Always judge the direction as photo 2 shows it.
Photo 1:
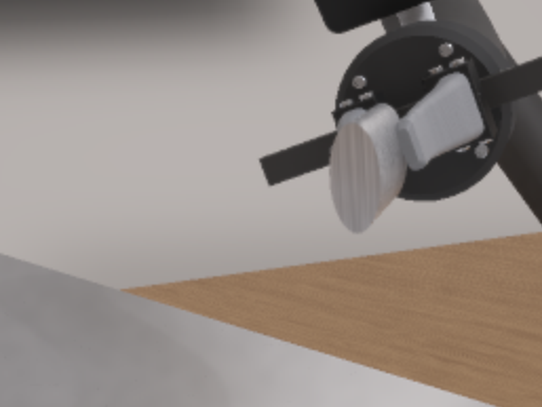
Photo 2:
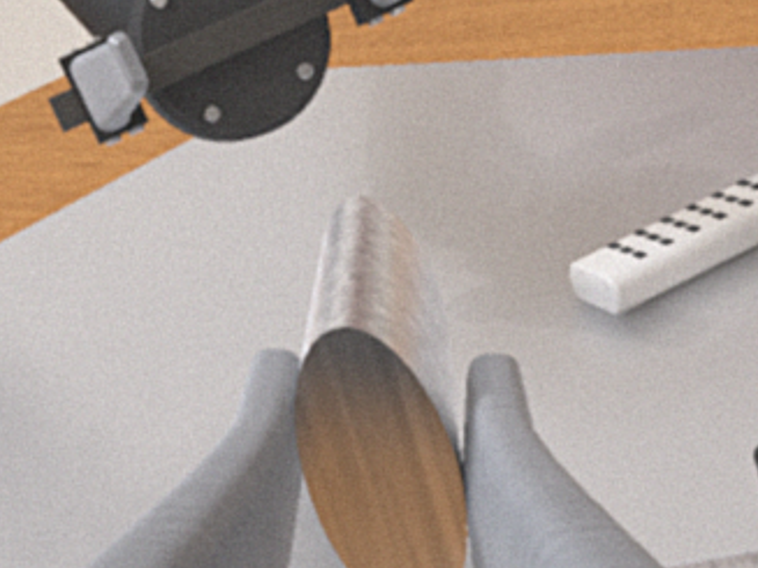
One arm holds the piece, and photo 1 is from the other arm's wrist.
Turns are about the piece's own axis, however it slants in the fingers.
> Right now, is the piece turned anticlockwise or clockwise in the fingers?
Anticlockwise
